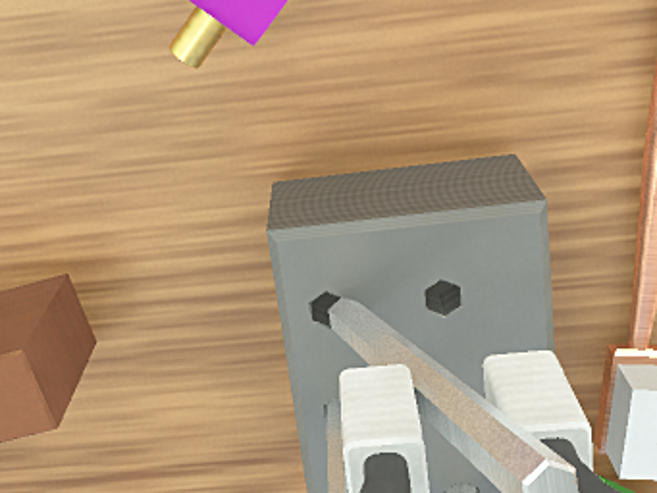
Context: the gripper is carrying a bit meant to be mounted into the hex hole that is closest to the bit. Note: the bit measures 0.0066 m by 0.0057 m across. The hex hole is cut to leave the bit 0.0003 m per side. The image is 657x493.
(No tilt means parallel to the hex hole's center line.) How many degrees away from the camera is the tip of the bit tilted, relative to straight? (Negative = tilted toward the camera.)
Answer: 15°

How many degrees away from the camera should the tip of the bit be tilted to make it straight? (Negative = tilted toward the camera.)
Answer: -15°

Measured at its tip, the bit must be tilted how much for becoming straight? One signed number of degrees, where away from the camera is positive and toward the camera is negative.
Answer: -15°

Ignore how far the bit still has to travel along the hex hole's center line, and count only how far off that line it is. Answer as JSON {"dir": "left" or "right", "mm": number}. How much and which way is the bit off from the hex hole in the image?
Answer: {"dir": "right", "mm": 2.8}

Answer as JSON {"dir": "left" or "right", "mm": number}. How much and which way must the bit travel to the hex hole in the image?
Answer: {"dir": "left", "mm": 2.8}

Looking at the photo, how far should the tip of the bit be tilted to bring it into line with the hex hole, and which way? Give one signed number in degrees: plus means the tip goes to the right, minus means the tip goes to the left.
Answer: 15°

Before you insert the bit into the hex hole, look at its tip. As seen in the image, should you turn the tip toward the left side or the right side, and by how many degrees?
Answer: The right side, 15 degrees

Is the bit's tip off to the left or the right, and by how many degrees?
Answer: The left, 15°
